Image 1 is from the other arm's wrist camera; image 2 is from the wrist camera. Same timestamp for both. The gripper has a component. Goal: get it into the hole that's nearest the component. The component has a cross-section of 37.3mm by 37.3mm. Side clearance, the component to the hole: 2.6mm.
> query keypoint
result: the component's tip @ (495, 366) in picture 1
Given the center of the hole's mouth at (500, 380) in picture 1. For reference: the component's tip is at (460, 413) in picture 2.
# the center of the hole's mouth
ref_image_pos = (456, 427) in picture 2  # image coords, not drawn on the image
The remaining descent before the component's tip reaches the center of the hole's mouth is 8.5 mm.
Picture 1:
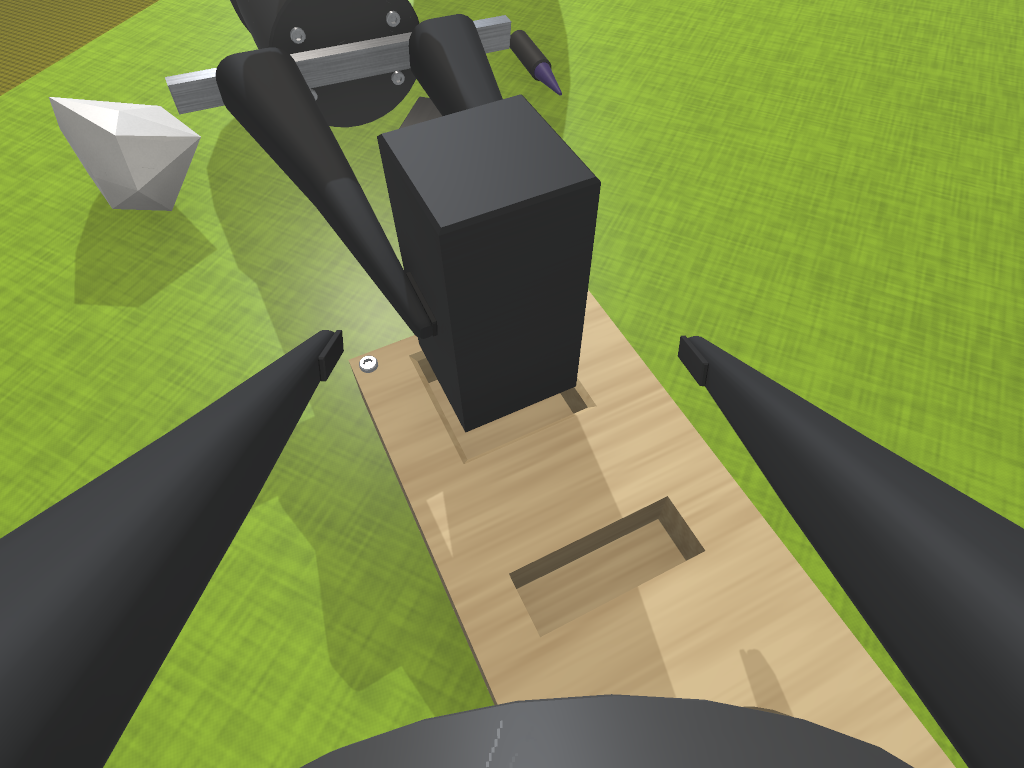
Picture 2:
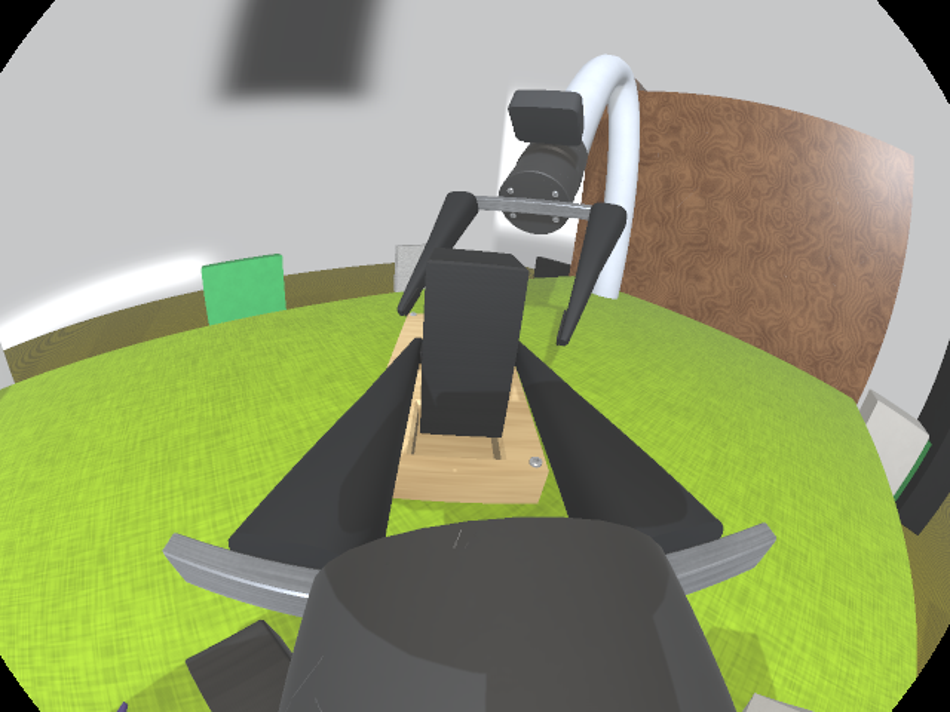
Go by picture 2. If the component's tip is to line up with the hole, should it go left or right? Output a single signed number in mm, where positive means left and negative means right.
1.3
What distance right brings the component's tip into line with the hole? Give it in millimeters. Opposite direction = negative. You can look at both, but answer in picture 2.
-1.3
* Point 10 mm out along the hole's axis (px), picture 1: (499, 361)
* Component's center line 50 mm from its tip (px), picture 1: (489, 248)
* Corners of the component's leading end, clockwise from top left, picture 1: (423, 347), (520, 310), (571, 387), (467, 430)
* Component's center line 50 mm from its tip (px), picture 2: (469, 318)
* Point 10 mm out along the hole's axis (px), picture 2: (458, 411)
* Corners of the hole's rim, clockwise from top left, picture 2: (418, 401), (493, 406), (502, 456), (411, 451)
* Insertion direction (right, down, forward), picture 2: [-0.09, 0.89, 0.45]
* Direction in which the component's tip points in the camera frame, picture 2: [-0.09, 0.89, 0.45]
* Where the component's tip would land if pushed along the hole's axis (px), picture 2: (459, 427)
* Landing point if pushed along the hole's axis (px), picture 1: (496, 382)
